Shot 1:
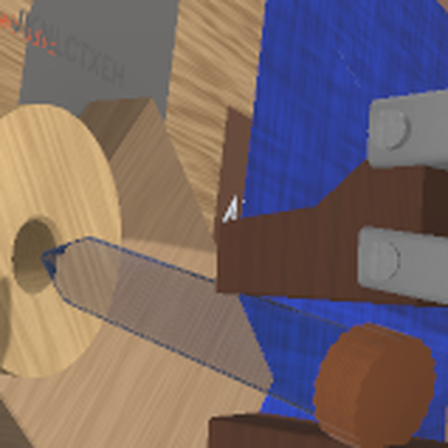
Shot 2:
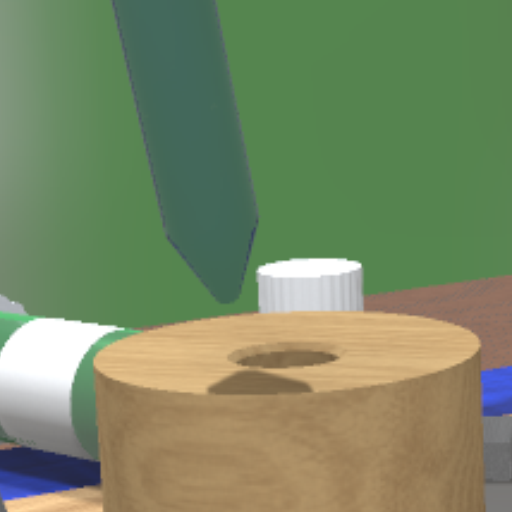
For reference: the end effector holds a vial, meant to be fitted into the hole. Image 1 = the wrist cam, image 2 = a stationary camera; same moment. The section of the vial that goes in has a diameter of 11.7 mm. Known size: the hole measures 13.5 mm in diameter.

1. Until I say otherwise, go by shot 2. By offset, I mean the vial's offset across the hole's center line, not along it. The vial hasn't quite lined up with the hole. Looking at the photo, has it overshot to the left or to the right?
It has overshot to the left.
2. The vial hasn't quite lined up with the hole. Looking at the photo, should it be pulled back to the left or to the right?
It should be pulled back to the right.
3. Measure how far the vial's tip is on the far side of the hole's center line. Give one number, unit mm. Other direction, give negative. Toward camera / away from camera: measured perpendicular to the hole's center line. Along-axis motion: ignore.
-4
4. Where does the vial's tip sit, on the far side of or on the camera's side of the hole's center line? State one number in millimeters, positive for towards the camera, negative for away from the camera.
4
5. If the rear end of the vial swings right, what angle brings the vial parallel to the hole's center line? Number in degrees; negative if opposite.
8
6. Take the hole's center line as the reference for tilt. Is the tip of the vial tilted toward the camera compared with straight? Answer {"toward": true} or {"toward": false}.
{"toward": false}
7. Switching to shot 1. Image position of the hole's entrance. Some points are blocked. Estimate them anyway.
(38, 257)
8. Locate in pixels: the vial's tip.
(48, 257)
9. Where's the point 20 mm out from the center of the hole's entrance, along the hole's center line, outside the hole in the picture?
(132, 261)
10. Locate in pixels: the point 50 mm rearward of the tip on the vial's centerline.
(261, 343)
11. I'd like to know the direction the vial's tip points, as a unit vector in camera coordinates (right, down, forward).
[-0.56, -0.23, 0.79]
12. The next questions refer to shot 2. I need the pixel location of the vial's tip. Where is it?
(227, 297)
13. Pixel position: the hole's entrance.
(287, 354)
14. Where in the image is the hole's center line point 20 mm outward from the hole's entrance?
(279, 198)
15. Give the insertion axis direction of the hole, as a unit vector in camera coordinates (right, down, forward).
[0.05, 0.98, 0.19]
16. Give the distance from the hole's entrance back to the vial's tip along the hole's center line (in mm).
9 mm
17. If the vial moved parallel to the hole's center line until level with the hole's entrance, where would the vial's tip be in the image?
(231, 365)
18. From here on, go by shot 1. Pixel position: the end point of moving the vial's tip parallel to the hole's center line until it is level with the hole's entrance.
(9, 255)
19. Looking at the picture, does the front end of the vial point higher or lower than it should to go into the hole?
higher
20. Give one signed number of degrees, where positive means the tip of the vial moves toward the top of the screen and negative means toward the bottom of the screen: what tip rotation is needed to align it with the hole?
-12
